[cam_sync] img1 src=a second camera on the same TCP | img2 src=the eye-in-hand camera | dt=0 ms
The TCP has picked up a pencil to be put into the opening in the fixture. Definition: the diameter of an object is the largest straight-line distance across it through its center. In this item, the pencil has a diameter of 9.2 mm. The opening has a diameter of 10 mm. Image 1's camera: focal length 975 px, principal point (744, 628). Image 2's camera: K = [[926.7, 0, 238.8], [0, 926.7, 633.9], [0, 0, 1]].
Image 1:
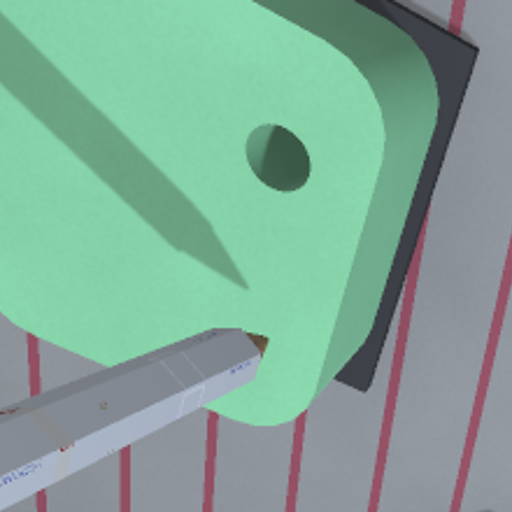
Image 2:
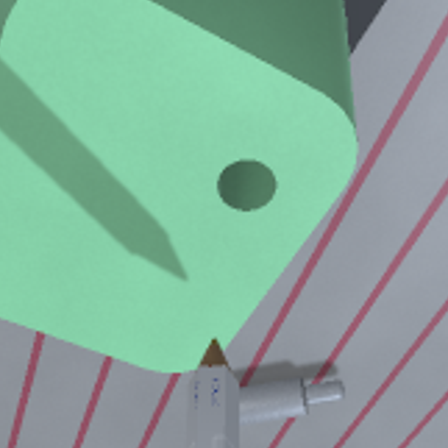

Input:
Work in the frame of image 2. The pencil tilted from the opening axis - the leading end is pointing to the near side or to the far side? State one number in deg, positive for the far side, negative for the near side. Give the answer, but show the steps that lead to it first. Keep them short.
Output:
If it were straight, the pencil would be seen about 47° from end-on
It's seen about 38° from end-on
Its back end leans 47 - 38 = 9° to the near side, so its leading end points to the far side
Answer: 9
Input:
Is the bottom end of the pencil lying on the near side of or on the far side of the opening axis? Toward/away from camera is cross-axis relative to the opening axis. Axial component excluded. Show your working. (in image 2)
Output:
Image 2: leading end at (214, 339), opening at (246, 186)
Image 1: leading end at (266, 339), opening at (278, 158)
Let g be the gap along the axis, d the offset away from image 2's camera, and s the offset to the right in image 2
s ≈ -5.9 mm
In image 2 it looks 26.1 mm out along the axis: 0.63 g + 0.78 d + 0.02 s = 26.1
In image 1 it looks 21.9 mm across the axis (down is positive): 0.92 d + 0.39 s = 21.9
Solving: g = 9.0 mm, d = 26.3 mm
Answer: far side
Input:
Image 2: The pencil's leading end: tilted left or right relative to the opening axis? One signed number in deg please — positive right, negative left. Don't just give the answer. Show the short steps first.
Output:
Leading end at (214, 339)
20 mm back along its center line: (212, 412)
If it were straight, that would be at (214, 424)
The difference has a component of 0.9 px left
At about 5.59 px/mm, that's 0.9 / 5.59 = 0.2 mm
Its back end leans asin(0.2 / 20) = 1° that way, so its leading end points right
Answer: 1
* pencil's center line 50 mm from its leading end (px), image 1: (90, 418)
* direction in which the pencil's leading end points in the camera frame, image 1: [0.00, -0.46, 0.89]
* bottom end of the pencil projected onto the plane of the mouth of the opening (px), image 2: (214, 303)
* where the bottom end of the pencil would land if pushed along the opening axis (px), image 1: (286, 321)
